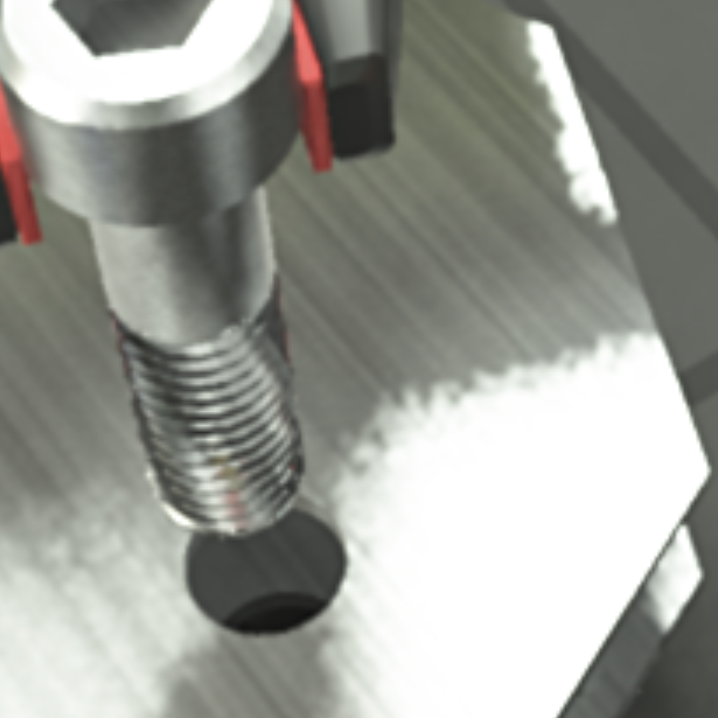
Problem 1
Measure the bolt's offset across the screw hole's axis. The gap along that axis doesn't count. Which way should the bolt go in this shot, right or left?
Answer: It should go right.
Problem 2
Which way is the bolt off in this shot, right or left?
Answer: It's off to the left.
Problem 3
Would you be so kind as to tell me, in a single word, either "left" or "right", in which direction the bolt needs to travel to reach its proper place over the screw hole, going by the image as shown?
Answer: right
